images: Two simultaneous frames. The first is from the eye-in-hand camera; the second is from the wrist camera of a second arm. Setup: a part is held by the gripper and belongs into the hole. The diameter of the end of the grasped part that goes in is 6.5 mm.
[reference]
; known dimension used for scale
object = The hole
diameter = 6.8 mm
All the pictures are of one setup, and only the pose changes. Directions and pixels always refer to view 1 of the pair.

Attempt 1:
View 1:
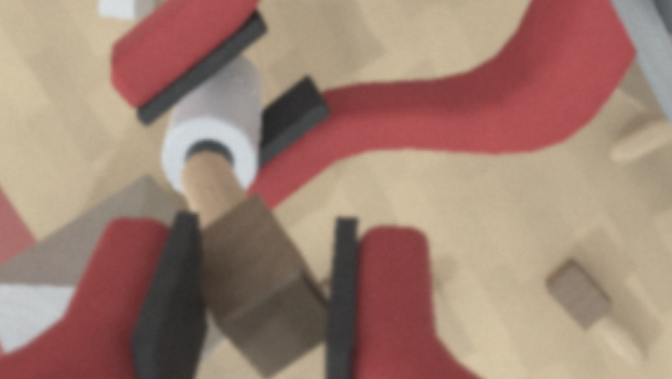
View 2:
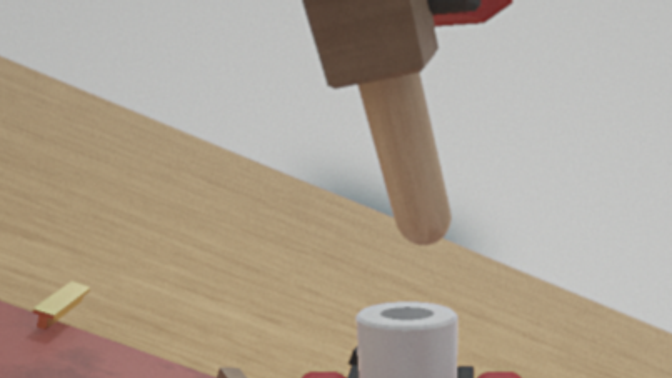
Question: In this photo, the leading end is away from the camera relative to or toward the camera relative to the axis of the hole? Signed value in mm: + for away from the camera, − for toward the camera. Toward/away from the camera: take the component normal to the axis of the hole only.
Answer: -3.6

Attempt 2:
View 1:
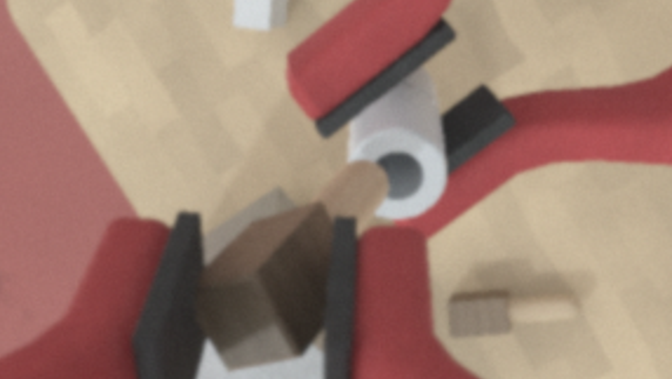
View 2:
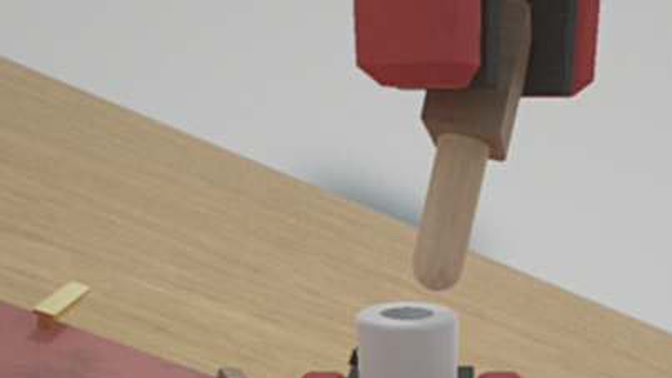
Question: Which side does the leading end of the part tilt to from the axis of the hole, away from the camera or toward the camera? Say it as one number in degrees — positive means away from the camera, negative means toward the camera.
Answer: -1
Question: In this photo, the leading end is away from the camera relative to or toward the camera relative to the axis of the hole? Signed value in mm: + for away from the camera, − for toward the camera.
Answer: -1.5

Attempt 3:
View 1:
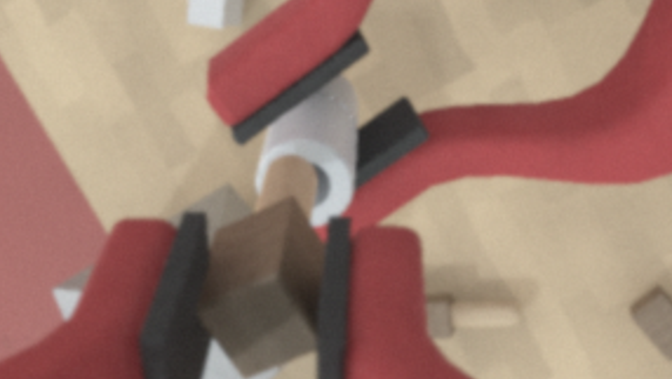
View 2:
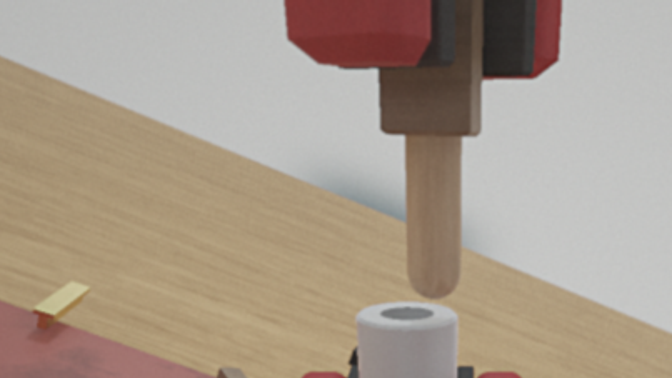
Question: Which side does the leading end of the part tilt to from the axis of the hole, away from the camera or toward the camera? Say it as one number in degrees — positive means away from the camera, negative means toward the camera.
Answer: -1
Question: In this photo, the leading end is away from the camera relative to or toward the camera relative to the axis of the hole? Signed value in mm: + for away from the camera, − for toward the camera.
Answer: -3.1
